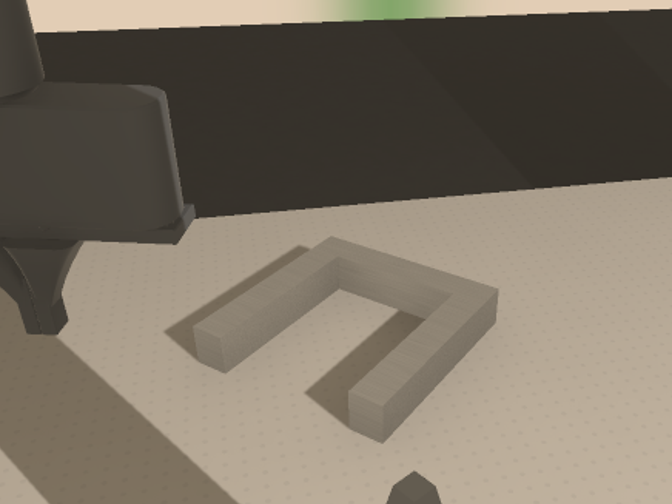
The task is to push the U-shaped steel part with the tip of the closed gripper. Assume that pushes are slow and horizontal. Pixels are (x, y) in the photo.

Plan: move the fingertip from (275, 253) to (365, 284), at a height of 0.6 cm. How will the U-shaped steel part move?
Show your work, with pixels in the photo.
In the photo, it goes mostly right.
The center of mass is at (365, 313). Projected to the push's height, it's at (366, 322).
The push's line passes above the center of mass.
Pushing right, above the center of mass, turns it clockwise.
Answer: It slides, and turns clockwise by about 15° (seen from above).
